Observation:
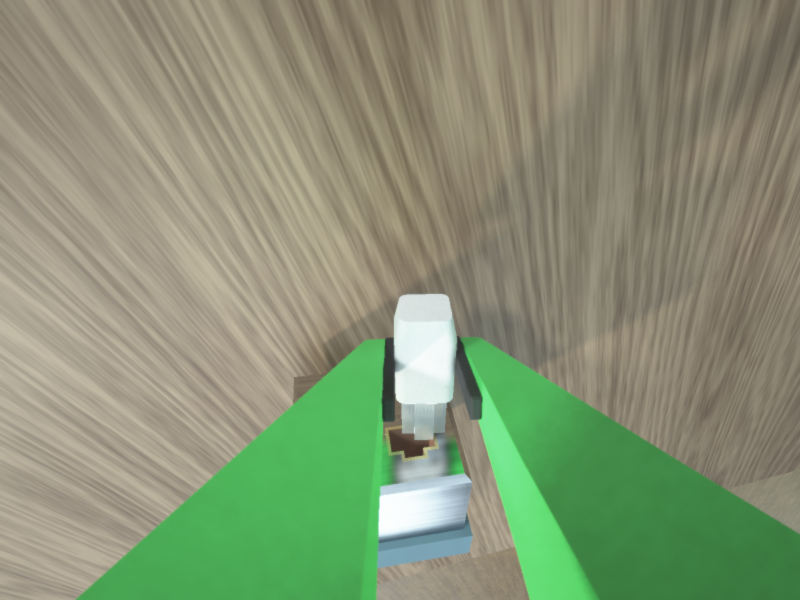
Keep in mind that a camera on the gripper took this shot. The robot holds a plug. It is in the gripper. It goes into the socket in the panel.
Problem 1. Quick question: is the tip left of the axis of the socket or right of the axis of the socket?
right

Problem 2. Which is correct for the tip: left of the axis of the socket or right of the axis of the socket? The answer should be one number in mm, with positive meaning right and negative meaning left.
+3.1

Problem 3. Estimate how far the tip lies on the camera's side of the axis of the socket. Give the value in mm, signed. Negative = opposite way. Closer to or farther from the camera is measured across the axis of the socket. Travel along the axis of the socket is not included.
-4.1

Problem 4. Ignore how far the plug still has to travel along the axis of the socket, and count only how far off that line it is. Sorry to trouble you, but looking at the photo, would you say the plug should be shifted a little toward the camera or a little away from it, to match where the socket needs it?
toward

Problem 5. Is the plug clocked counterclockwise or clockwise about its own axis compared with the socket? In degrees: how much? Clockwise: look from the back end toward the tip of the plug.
clockwise, 7.5 degrees

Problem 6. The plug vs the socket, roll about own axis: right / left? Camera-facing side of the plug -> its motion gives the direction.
left

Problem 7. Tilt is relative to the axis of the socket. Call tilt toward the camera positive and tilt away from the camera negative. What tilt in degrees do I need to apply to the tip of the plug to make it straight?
-6.8°

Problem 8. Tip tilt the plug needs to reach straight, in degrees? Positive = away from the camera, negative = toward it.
+6.8°
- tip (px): (422, 424)
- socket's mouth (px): (411, 438)
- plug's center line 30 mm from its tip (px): (424, 340)
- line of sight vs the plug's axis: 40.2 degrees
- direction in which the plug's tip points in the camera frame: [0.02, 0.83, 0.56]

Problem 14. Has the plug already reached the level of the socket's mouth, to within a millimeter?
yes
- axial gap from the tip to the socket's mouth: 0.5 mm
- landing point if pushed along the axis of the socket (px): (422, 425)
